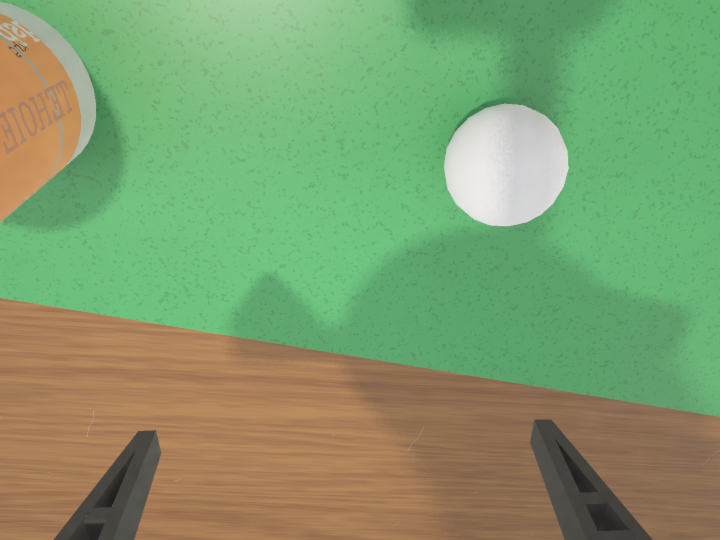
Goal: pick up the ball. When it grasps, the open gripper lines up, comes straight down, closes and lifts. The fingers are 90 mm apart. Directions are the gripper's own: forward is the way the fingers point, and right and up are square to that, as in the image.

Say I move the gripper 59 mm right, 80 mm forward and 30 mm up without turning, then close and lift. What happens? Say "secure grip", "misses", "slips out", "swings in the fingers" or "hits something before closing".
slips out

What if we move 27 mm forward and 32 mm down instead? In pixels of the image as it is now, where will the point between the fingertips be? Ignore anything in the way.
[347, 447]

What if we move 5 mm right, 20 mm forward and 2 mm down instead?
[366, 386]
